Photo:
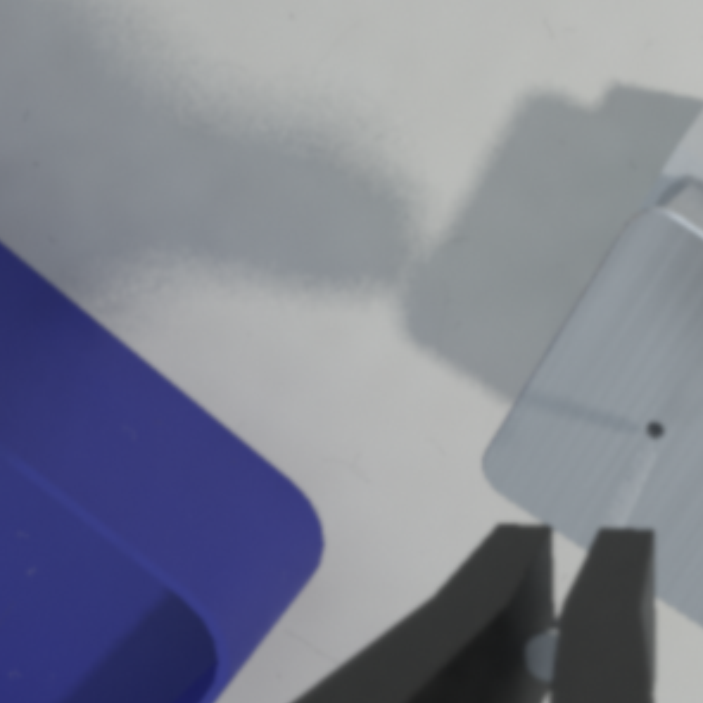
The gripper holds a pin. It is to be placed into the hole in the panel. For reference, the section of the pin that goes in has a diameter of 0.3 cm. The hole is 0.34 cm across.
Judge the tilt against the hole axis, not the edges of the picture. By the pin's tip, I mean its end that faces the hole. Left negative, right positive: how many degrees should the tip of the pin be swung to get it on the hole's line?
6°
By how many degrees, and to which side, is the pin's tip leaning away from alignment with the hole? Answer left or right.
6 degrees, left
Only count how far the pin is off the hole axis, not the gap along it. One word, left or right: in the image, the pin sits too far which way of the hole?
right
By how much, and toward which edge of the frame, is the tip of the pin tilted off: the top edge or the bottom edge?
2° toward the bottom edge
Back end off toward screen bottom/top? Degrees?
Toward screen top, 2°
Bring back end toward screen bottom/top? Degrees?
Toward screen bottom, 2°
